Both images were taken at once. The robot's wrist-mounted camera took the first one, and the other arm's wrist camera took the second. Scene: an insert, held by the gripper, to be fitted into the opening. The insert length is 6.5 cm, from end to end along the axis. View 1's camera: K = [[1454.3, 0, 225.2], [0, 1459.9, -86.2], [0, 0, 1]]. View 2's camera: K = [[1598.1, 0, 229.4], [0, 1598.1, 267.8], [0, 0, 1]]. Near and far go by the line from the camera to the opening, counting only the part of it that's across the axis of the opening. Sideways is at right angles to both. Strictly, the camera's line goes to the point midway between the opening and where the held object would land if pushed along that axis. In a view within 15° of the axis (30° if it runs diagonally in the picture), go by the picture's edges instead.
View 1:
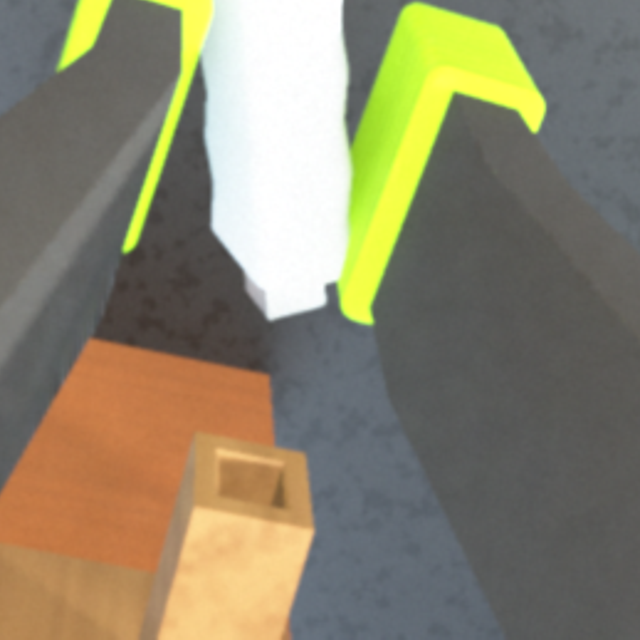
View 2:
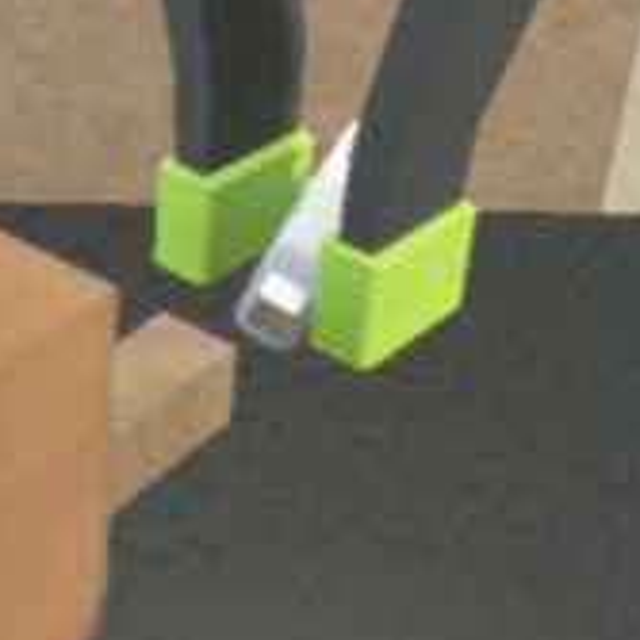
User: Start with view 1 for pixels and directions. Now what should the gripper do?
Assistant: Swing the insert's back end 17° to the right and 4° further from the camera, pivoting on its tip. Turn it 20° clockwise, as seen from its back end. Move the insert 1.7 mm to the right and 2.0 mm nearer to the camera. Then push it straight in.
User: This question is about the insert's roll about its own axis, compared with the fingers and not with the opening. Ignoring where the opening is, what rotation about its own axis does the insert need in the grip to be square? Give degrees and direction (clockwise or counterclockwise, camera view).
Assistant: 20° clockwise
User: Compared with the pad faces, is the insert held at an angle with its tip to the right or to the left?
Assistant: Right
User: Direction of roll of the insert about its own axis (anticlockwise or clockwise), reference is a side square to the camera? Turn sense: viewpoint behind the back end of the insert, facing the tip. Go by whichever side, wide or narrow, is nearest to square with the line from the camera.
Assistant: Anticlockwise
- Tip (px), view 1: (285,298)
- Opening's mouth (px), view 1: (252,478)
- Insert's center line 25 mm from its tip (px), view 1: (270,47)
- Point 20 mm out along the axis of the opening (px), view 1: (304,295)
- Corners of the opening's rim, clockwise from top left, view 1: (219,451), (282,464), (286,507), (220,494)
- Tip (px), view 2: (269,318)
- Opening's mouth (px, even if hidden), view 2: (196,366)
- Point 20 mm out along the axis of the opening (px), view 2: (287,301)
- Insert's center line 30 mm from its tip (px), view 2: (330,215)
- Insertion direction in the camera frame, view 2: [-0.59, 0.39, -0.70]
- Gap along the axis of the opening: 18.0 mm
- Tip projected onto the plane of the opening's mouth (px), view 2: (187,378)
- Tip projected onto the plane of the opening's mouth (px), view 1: (239,460)
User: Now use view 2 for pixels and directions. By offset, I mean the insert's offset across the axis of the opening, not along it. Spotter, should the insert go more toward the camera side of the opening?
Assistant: Yes
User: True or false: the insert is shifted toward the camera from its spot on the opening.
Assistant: False
